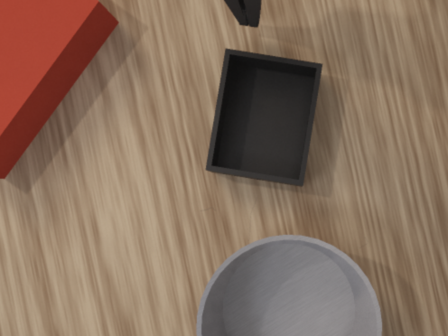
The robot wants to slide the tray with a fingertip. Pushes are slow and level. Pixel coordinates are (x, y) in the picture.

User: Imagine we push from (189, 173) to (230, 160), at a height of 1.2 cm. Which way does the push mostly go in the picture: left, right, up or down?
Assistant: right

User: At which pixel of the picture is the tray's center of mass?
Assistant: (265, 120)

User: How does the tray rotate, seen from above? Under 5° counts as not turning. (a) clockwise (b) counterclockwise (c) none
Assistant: b
